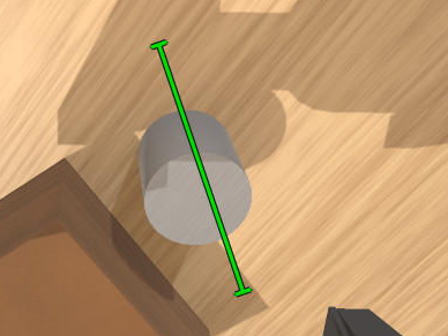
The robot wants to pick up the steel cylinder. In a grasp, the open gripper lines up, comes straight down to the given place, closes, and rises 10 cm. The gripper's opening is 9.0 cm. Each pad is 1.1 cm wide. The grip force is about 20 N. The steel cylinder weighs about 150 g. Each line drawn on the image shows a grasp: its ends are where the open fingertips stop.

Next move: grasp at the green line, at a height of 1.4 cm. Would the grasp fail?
No.
